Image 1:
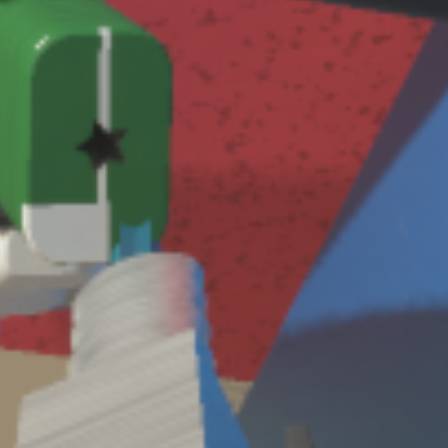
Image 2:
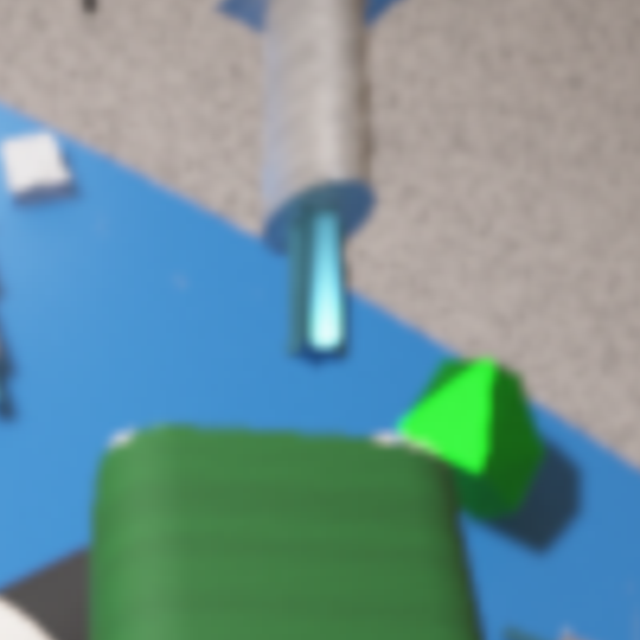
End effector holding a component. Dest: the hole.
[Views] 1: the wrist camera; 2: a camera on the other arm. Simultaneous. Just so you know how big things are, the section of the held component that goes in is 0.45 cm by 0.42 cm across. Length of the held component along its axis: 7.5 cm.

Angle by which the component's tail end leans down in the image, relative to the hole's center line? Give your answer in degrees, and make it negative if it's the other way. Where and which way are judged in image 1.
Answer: 4
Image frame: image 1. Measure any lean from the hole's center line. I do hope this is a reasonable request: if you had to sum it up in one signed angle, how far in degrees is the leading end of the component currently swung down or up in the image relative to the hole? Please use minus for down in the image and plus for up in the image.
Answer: +4°
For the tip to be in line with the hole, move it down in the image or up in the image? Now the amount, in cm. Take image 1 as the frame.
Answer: up, 0.5 cm
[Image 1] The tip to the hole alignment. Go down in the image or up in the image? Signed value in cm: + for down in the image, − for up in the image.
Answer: -0.5
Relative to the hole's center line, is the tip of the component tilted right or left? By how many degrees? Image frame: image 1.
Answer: right, 14°
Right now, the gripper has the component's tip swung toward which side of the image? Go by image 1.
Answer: Right
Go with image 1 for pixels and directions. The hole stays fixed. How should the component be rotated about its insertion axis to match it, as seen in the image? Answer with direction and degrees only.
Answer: clockwise 26 degrees
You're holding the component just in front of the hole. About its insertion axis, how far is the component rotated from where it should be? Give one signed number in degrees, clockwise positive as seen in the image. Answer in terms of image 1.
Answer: -26°
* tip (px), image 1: [136, 241]
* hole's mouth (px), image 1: [103, 146]
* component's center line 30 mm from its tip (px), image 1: [140, 391]
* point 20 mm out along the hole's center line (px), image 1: [159, 202]
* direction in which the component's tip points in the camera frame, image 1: [-0.01, -0.25, 0.97]
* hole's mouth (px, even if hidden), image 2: [264, 503]
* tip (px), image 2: [317, 353]
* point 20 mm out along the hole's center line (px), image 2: [238, 296]
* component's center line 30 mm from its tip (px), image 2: [315, 52]
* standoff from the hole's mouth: 1.4 cm
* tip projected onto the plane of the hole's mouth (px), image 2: [342, 504]
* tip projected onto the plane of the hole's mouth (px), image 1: [98, 199]
